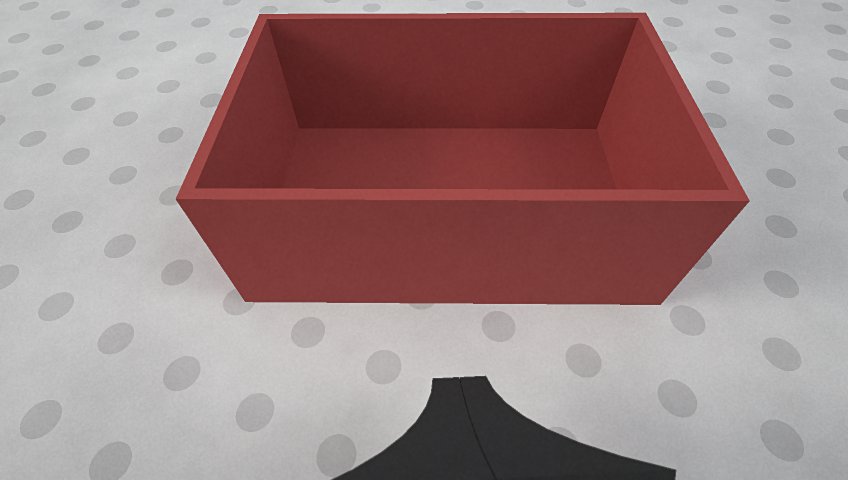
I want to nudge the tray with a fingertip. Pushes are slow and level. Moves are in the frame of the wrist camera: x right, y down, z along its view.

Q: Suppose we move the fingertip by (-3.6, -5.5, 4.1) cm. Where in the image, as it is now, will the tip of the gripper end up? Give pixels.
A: (350, 199)

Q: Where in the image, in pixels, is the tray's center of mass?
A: (450, 166)

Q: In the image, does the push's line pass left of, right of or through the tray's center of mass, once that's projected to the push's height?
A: Left of it

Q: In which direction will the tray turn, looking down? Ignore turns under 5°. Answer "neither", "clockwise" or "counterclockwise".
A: clockwise

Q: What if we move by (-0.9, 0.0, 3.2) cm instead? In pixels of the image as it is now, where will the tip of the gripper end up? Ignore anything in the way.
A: (424, 358)

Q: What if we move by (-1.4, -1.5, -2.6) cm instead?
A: (402, 362)

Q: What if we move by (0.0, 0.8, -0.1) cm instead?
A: (459, 421)
